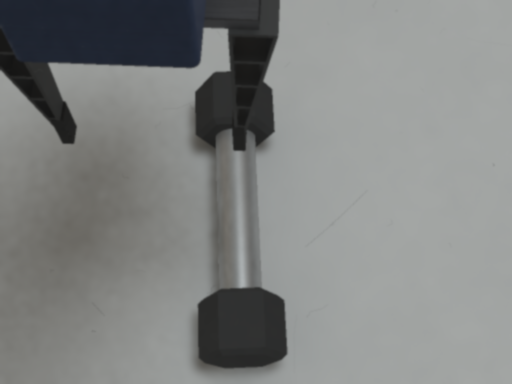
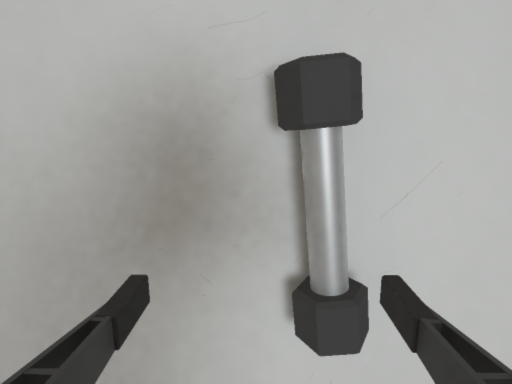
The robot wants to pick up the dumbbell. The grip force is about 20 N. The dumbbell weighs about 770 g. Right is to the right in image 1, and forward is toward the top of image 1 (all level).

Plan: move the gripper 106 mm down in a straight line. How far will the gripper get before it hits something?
About 83 mm
